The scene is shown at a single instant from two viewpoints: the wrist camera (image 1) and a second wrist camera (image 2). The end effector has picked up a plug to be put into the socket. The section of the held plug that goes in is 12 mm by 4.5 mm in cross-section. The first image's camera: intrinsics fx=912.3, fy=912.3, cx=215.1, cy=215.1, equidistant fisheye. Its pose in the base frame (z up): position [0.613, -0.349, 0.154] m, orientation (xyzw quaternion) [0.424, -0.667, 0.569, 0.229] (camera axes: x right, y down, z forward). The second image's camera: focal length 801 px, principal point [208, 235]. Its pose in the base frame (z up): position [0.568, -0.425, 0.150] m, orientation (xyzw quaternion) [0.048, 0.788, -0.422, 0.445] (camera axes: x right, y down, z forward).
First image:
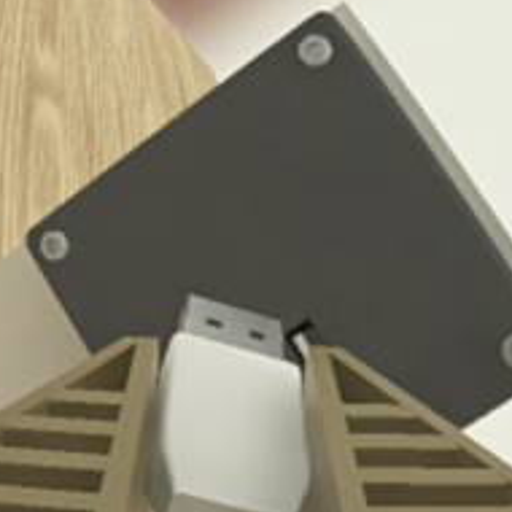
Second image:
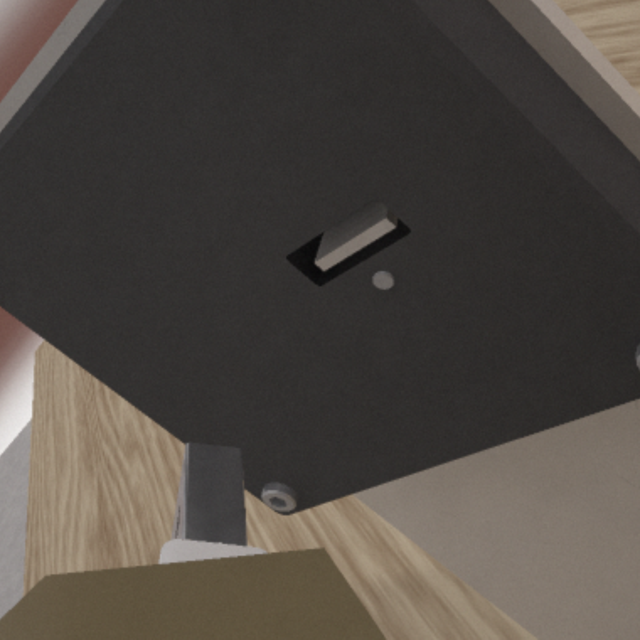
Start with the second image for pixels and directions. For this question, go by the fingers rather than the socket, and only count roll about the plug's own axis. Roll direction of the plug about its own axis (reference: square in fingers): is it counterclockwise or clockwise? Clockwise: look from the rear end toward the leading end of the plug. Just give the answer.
Clockwise
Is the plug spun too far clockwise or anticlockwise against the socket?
anticlockwise
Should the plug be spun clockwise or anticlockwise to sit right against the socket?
clockwise
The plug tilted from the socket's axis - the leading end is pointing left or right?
Left
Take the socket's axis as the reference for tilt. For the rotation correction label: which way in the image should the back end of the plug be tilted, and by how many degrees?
Left, 13°
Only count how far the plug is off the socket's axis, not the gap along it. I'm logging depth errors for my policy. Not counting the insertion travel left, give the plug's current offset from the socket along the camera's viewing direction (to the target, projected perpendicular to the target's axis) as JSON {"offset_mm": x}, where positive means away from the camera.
{"offset_mm": 9}
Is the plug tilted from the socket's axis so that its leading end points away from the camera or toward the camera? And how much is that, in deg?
Away, 24°
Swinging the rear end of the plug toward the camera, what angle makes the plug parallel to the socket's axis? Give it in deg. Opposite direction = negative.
-24
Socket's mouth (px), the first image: [318, 360]
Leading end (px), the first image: [230, 322]
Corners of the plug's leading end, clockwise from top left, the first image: [189, 293], [281, 320], [269, 350], [178, 324]
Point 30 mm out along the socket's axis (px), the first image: [268, 397]
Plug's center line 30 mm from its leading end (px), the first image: [227, 470]
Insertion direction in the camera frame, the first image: [0.30, 0.01, 0.95]
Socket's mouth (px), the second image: [345, 245]
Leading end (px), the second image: [203, 504]
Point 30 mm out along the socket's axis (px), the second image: [267, 527]
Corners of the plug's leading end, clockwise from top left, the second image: [185, 439], [242, 446], [220, 564], [167, 559]
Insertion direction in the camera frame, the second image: [0.30, -0.64, 0.71]
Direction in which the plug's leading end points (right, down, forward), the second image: [0.00, -0.36, 0.93]
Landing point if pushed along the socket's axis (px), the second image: [277, 291]
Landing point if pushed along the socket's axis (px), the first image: [278, 304]
